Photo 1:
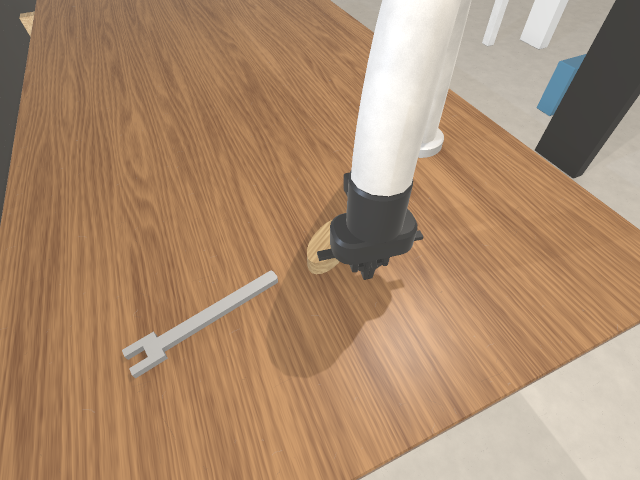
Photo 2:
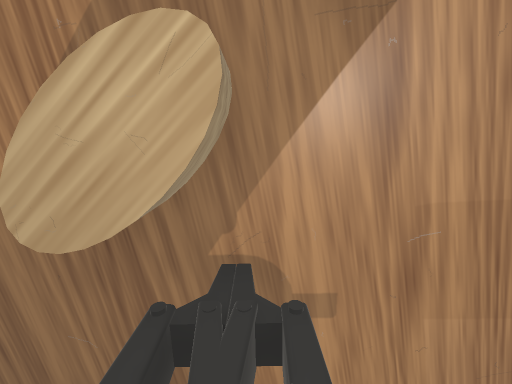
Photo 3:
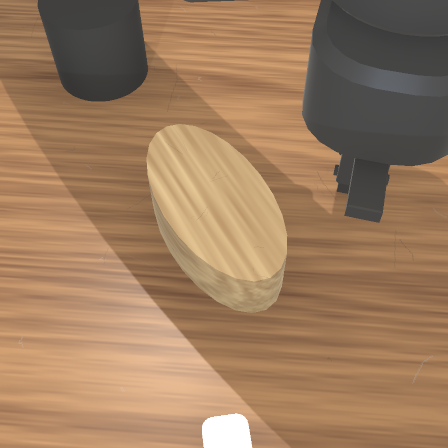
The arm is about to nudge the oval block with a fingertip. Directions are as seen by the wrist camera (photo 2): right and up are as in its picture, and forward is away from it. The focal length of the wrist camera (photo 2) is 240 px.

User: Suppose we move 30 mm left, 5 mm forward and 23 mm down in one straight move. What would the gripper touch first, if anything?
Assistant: Nothing

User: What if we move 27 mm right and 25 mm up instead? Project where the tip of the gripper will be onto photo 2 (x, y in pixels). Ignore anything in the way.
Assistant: [299, 221]
